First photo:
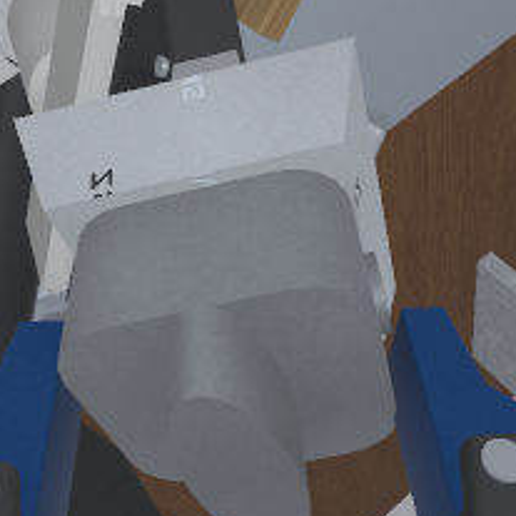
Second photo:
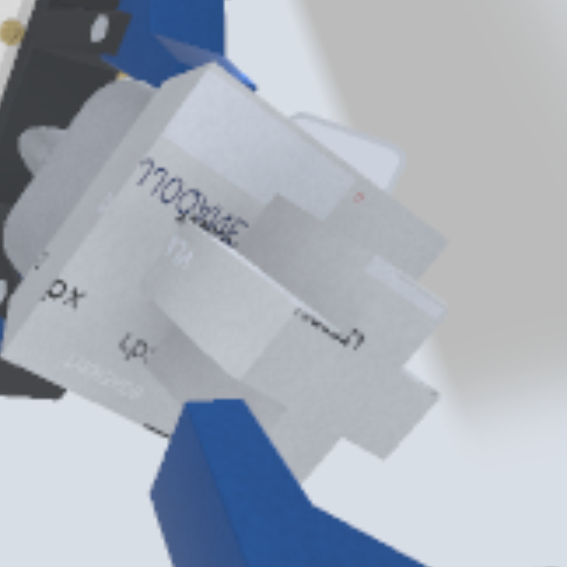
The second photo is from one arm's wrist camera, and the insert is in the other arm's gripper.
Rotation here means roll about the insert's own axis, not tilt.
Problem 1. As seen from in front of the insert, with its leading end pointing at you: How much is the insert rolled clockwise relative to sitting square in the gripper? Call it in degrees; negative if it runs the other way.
+16

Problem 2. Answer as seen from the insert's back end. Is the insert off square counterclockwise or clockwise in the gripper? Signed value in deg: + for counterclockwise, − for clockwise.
+16

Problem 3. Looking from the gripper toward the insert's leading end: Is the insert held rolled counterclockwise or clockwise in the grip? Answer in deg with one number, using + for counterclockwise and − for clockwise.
+16

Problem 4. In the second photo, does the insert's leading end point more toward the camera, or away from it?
toward
